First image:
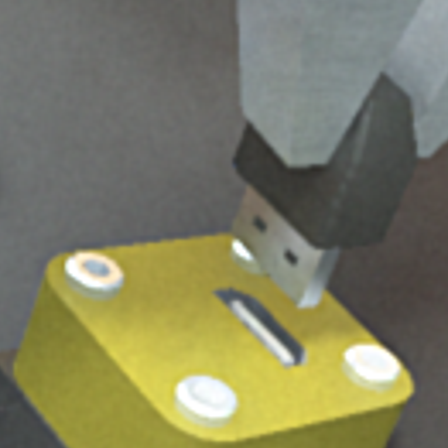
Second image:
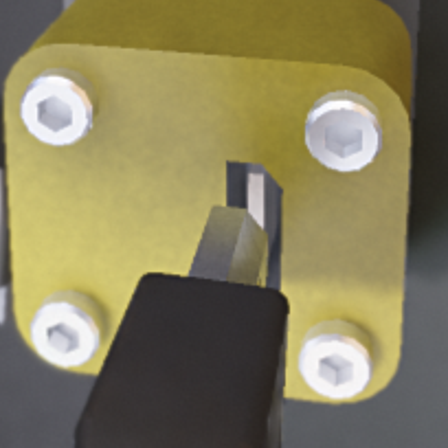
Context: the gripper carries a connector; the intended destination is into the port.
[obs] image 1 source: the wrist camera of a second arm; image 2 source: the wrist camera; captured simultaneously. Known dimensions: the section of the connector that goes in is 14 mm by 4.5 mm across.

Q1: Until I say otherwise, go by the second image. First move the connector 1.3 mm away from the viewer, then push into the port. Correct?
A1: Yes. It's already straight, so go ahead.
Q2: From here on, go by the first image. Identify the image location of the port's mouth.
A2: [264, 325]
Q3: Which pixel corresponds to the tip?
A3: [277, 269]
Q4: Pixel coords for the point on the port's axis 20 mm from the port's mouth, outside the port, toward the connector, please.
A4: [324, 182]
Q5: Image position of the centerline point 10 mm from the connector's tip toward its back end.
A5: [307, 197]
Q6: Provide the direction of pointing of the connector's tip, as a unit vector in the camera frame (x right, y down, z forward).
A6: [-0.33, 0.87, 0.37]
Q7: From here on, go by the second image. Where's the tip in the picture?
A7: [238, 284]
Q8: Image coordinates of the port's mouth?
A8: [254, 237]
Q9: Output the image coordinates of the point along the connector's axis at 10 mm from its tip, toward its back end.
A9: [207, 395]
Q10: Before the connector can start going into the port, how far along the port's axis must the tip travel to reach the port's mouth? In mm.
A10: 7.0 mm
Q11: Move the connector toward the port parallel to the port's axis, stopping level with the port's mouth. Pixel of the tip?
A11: [254, 223]
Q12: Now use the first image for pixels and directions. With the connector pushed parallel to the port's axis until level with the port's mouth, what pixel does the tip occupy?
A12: [257, 318]
